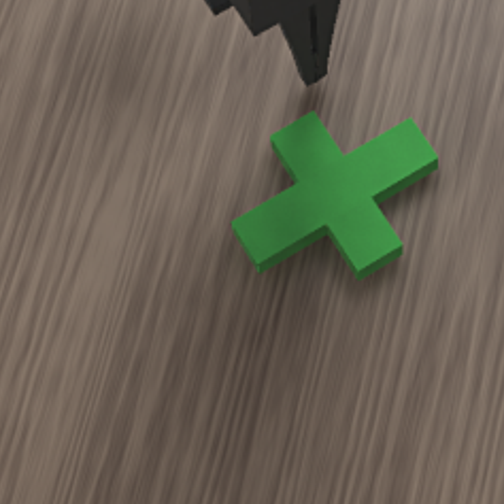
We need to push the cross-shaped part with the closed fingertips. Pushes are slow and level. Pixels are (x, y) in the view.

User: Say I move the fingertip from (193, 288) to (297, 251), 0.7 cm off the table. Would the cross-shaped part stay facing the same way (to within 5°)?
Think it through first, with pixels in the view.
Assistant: In the view, it goes mostly right.
The center of mass is at (335, 194).
The push's line passes below the center of mass.
Pushing right, below the center of mass, turns it counterclockwise.
Answer: No.
